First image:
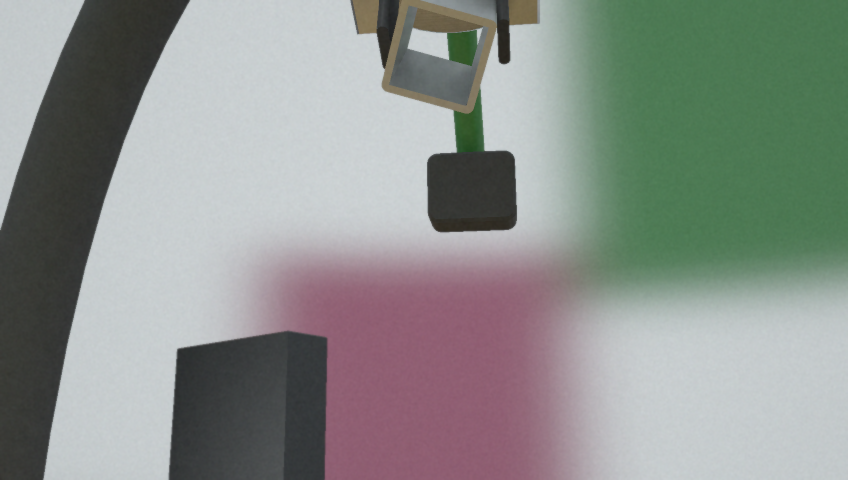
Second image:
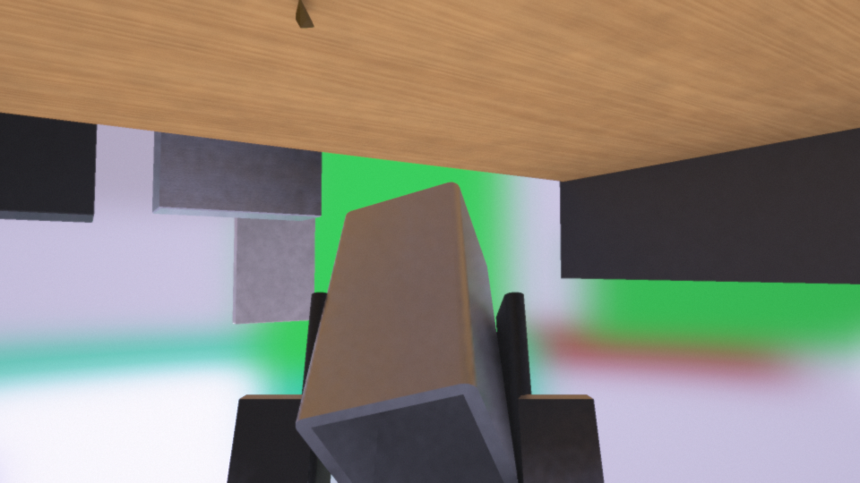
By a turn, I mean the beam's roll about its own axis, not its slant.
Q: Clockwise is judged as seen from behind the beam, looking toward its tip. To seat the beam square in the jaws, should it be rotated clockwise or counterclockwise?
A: Clockwise

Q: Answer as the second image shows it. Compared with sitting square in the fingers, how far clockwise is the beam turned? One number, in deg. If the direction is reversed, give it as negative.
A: -18.6

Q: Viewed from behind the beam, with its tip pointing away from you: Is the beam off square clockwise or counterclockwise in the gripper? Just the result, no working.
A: Counterclockwise
